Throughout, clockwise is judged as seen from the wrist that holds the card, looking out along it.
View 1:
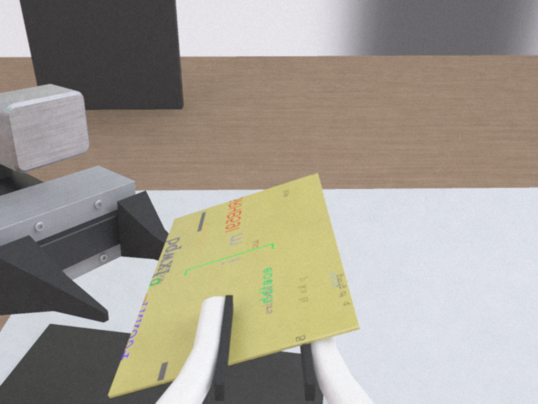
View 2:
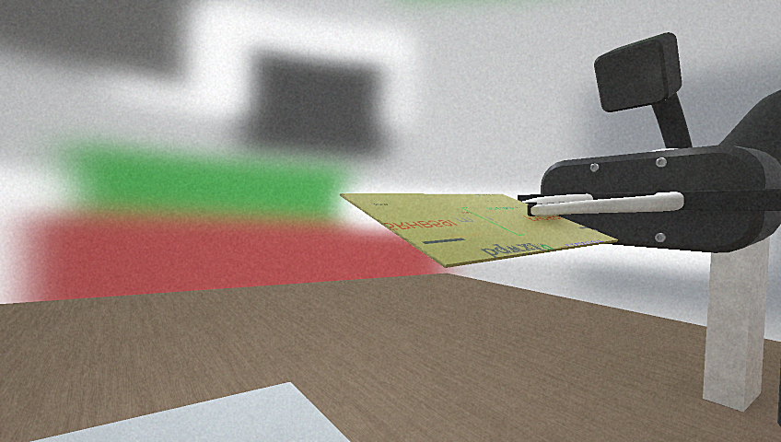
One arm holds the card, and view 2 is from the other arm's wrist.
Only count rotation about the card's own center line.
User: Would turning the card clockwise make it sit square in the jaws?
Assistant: yes
